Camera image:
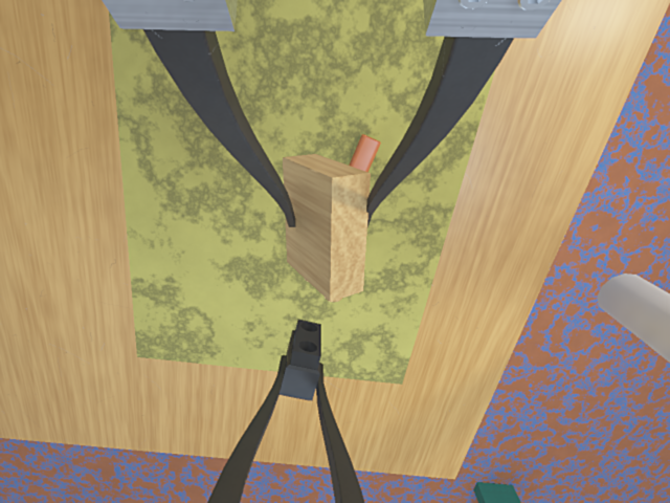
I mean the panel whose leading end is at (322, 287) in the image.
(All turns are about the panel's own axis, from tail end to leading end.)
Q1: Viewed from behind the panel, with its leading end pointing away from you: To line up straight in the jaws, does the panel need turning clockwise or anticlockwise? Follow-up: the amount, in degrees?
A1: 32 degrees clockwise

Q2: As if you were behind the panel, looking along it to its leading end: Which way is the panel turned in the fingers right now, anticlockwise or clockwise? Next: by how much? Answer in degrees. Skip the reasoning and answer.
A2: 32 degrees anticlockwise

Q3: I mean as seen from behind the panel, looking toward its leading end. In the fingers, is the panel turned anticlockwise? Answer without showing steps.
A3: yes
